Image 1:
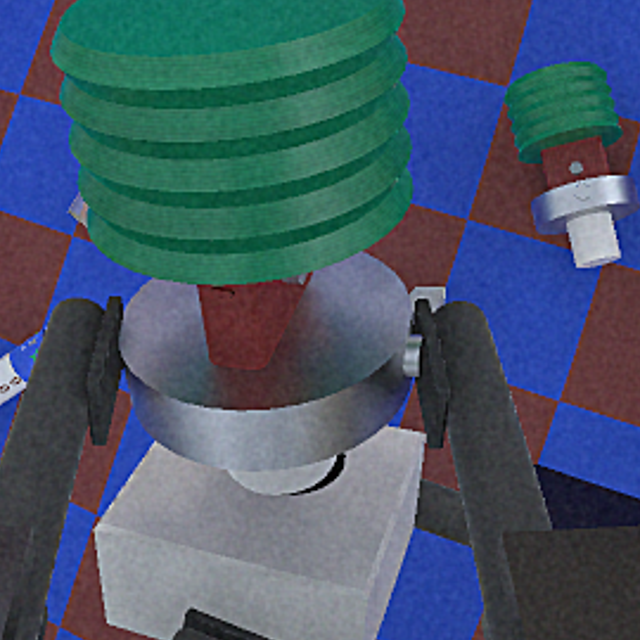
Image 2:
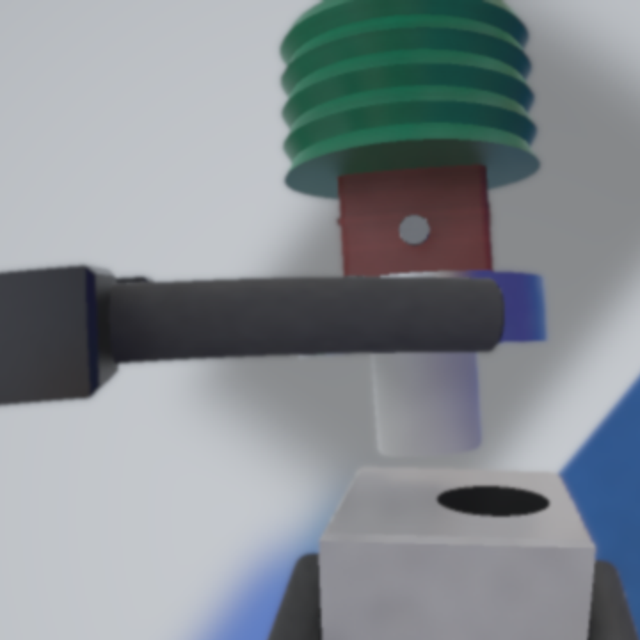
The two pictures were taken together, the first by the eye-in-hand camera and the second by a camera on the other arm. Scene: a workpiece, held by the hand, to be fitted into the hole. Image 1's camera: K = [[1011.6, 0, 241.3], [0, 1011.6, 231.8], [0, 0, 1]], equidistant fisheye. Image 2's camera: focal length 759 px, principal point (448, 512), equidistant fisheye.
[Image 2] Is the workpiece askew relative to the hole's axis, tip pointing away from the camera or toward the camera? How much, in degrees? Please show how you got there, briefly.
If it were straight, the workpiece would be seen about 78° from end-on
It's seen about 83° from end-on
Its back end leans 83 - 78 = 5° away from the camera, so its tip points toward the camera
Final answer: toward, 5°
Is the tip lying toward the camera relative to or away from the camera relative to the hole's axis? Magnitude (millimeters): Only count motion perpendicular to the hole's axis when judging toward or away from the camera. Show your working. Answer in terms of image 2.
Image 2: tip at (430, 449), hole at (493, 500)
Image 1: tip at (281, 457), hole at (286, 456)
Let g be the gap along the axis, d the offset away from image 2's camera, and s the offset to the right in image 2
s ≈ -11.2 mm
In image 2 it looks 8.2 mm out along the axis: 0.96 g + 0.27 d + 0.01 s = 8.2
In image 1 it looks -0.9 mm across the axis (right is positive): -0.95 d + 0.3 s = -0.9
Solving: g = 9.4 mm, d = -2.6 mm
Final answer: toward, 2.6 mm
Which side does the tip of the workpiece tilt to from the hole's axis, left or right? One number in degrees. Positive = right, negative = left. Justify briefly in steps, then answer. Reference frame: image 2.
Tip at (430, 449)
50 mm back along its center line: (411, 160)
If it were straight, that would be at (435, 154)
The difference has a component of 25.8 px left
At about 6.0 px/mm, that's 25.8 / 6.0 = 4.3 mm
Its back end leans asin(4.3 / 50) = 5° that way, so its tip points right
Final answer: 5
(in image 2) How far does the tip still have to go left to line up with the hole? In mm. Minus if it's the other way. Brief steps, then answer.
Tip at (430, 449), hole at (493, 500)
Gap along the axis ≈ 9.4 mm
Pushed straight in, it lands at (429, 502)
Its miss has a component of 63.8 px left
Scale that way ≈ 5.7 px/mm
Offset = 63.8 / 5.7 = 11.2 mm
Final answer: -11.2
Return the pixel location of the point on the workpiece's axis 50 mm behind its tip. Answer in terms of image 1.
(246, 176)
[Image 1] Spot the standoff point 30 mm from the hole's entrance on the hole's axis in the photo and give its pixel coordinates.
(290, 309)
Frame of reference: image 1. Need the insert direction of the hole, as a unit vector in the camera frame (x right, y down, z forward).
[0.01, 0.89, 0.46]
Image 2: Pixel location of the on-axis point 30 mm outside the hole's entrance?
(499, 329)
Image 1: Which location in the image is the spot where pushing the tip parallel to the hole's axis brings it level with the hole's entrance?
(280, 500)
